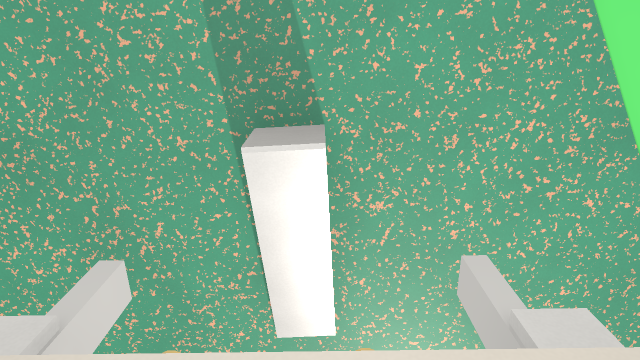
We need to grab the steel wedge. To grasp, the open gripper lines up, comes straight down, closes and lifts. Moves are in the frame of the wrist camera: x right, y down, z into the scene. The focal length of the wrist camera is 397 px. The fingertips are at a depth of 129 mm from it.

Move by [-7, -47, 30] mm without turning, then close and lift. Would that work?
Yes.

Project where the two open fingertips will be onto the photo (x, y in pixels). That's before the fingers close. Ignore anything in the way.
[146, 143] and [413, 139]

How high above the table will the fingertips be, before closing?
6 mm
